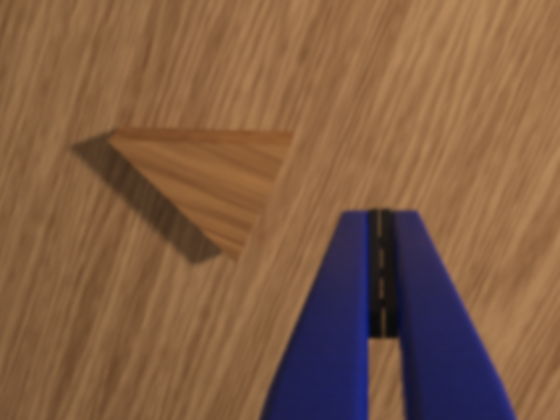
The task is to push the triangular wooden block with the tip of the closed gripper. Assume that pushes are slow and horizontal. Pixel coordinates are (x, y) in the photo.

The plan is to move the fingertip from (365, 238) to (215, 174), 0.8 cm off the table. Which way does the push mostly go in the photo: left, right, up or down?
left

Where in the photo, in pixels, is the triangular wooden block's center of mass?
(215, 176)

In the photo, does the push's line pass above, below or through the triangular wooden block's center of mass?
Through it

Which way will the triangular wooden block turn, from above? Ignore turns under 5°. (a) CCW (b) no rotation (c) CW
b
